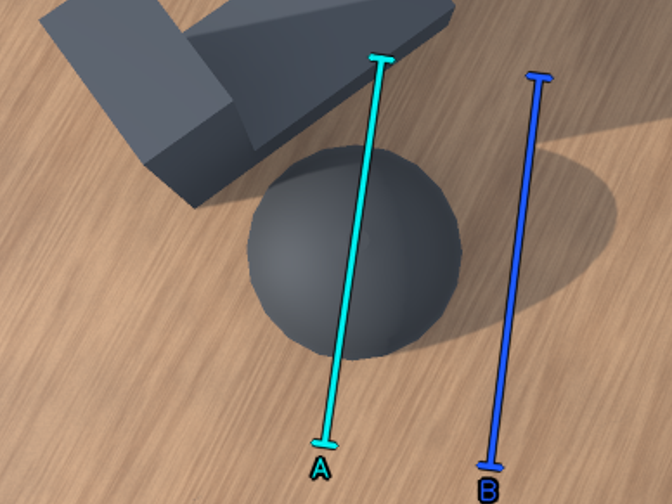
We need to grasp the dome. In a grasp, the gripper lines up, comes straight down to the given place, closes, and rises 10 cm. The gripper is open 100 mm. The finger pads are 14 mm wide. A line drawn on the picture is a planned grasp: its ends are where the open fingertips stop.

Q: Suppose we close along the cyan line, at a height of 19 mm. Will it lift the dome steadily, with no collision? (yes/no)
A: no
